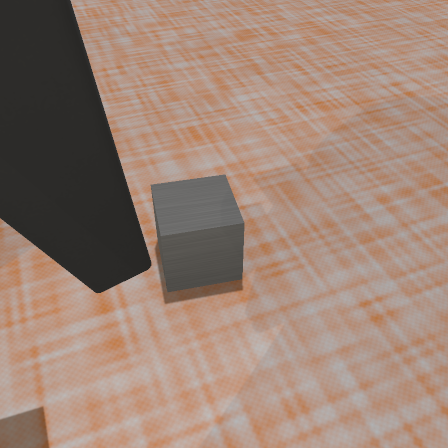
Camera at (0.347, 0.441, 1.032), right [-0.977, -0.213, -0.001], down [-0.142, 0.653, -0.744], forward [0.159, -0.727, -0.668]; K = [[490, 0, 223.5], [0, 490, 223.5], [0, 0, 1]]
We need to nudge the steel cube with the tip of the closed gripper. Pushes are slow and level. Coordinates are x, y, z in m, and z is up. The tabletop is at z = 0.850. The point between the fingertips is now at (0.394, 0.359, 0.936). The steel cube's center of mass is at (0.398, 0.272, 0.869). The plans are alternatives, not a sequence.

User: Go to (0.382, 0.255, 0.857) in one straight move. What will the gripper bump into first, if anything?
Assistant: The steel cube

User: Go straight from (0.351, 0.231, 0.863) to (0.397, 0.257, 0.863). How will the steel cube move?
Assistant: It slides, and turns counterclockwise by about 35° (seen from above).

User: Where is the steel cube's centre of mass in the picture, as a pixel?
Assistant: (196, 232)

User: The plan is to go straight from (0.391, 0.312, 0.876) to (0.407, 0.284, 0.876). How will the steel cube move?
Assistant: It slides, and turns clockwise by about 30° (seen from above).

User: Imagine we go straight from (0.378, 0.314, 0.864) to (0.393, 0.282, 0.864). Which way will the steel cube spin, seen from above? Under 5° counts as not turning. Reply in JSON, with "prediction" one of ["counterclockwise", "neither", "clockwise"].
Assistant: {"prediction": "neither"}
